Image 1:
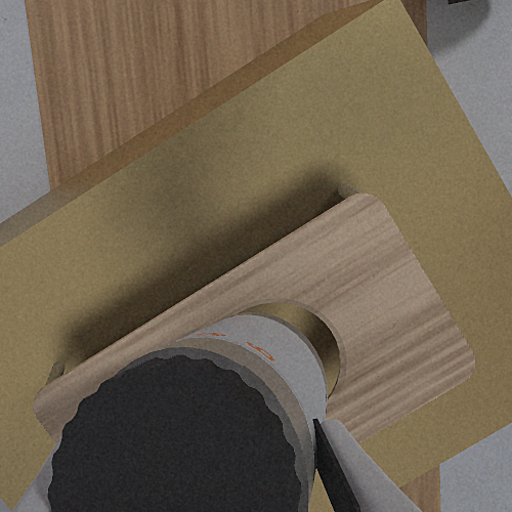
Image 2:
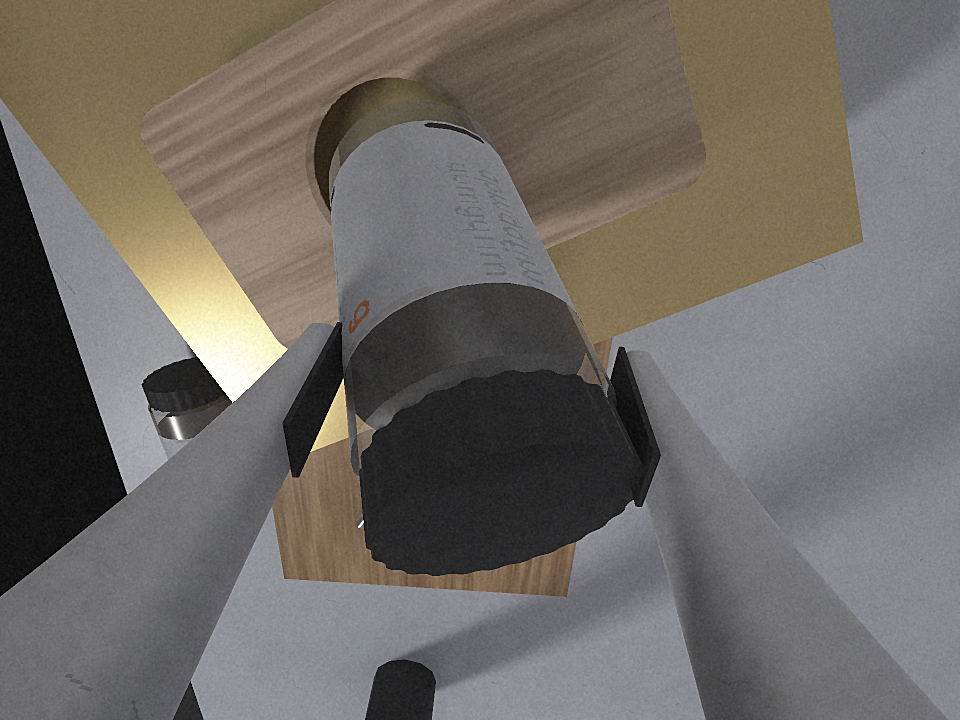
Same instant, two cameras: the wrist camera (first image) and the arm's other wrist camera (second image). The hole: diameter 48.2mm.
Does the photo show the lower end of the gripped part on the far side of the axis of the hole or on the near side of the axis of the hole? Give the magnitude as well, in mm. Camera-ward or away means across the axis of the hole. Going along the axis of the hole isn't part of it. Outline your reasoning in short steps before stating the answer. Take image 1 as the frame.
Image 1: leading end at (257, 383), hole at (274, 367)
Image 2: leading end at (416, 183), hole at (396, 172)
Let g be the gap along the axis, d the offset away from image 1's camera, and s the offset to the right in image 1
s ≈ -7.0 mm
In image 1 it looks 3.0 mm out along the axis: 0.54 g + 0.84 d + 0.03 s = 3.0
In image 2 it looks 5.4 mm across the axis (down is positive): -0.91 d - 0.42 s = 5.4
Solving: g = 10.1 mm, d = -2.7 mm
Final answer: Near side, 2.7 mm
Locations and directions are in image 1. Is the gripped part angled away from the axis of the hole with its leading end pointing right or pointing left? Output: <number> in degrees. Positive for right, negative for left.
12
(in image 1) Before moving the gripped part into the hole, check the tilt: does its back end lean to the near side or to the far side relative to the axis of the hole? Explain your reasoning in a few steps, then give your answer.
Leading end at (257, 383)
50 mm back along its center line: (224, 425)
If it were straight, that would be at (289, 505)
The difference has a component of 76.6 px to the near side
At about 3.64 px/mm, that's 76.6 / 3.64 = 21.0 mm
Its back end leans asin(21.0 / 50) = 25° that way, so its leading end points to the far side
Final answer: Near side
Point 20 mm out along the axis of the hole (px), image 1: (285, 403)
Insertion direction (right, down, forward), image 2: [0.04, -0.44, 0.90]
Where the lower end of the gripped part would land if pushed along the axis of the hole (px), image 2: (421, 178)
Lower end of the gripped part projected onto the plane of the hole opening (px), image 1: (253, 366)
